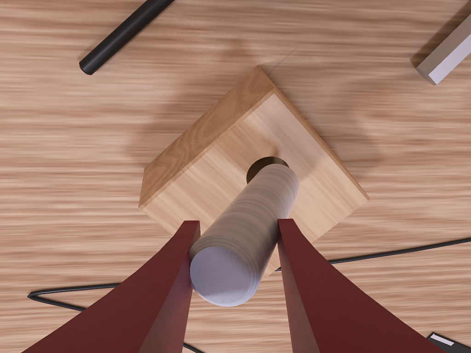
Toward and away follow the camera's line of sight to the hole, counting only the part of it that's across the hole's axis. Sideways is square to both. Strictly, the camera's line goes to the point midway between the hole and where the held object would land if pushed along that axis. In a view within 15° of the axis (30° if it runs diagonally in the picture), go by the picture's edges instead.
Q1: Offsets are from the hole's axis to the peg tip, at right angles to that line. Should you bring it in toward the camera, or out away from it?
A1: Out away from it

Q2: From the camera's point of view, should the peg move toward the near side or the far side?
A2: Toward the far side.

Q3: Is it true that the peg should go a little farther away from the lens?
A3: Yes

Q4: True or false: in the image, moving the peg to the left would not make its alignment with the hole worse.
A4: True

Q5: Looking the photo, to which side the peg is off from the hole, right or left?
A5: Right

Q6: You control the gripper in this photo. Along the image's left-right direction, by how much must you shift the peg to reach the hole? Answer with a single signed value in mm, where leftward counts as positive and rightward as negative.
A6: +2.3 mm

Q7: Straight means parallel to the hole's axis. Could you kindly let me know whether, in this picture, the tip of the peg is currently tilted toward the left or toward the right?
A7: The tip is tilted toward the right.

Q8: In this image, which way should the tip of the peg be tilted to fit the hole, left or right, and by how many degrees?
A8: Left, 15 degrees

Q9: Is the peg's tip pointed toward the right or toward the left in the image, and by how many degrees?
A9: Toward the right, 15°

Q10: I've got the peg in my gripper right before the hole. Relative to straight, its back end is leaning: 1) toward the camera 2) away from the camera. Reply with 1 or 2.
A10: 1
